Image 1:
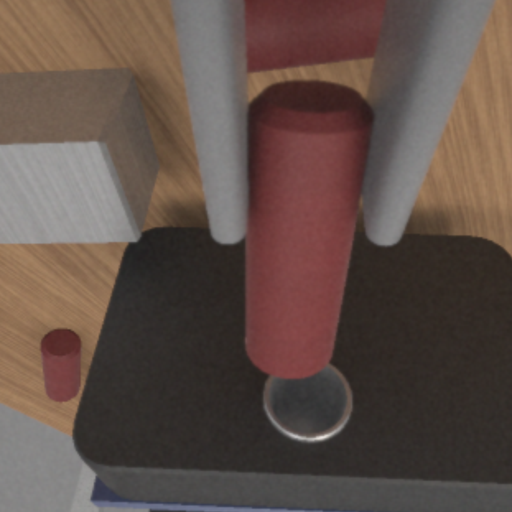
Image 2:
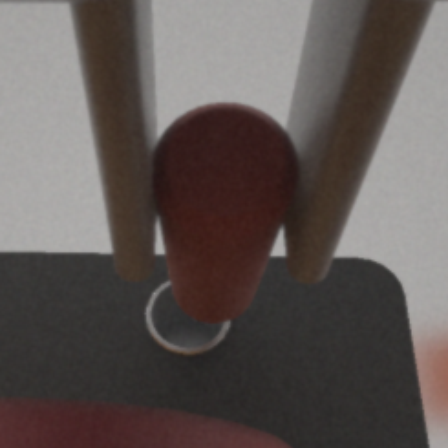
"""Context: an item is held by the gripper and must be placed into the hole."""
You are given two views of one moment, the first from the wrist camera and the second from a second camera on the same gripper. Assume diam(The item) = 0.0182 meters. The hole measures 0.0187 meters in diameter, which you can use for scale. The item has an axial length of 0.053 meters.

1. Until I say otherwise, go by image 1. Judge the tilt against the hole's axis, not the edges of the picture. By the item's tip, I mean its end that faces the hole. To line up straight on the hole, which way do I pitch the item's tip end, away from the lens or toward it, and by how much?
Away from the lens, 12°

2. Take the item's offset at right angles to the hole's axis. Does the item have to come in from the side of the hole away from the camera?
Yes

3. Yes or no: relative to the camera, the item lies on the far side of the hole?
Yes

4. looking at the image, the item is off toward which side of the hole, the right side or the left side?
the left side

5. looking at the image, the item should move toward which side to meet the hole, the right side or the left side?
the right side

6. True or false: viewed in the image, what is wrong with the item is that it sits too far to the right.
False
